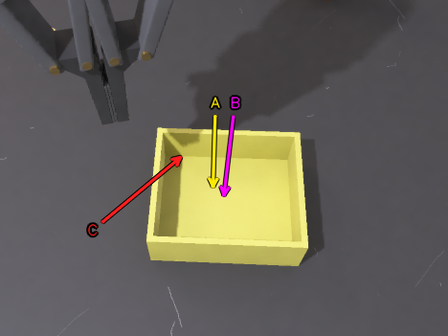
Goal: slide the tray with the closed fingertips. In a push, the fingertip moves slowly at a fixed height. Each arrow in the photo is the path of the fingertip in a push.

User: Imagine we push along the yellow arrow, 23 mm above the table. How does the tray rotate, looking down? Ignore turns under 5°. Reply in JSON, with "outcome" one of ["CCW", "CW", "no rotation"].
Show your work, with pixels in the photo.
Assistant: The push goes from (215, 116) to (213, 186).
In the photo, it goes mostly down.
The center of mass is at (226, 198). Projected to the push's height, it's at (226, 190).
The push's line passes left of the center of mass.
Pushing down, left of the center of mass, turns it counterclockwise.
Answer: {"outcome": "CCW"}
